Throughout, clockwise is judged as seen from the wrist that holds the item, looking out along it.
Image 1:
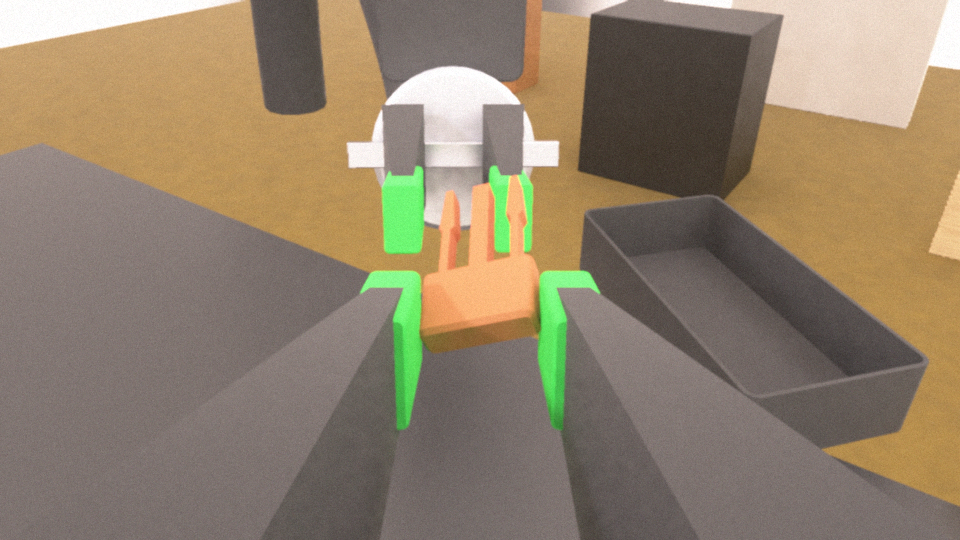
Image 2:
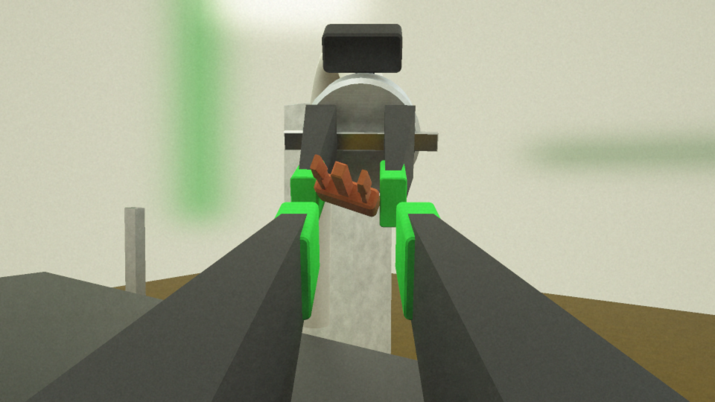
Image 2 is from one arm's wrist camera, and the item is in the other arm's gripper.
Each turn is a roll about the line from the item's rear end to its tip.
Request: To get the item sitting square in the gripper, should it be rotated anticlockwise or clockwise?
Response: clockwise
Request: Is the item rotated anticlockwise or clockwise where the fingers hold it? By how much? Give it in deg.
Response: anticlockwise, 18 degrees
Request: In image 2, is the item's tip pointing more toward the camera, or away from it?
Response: toward
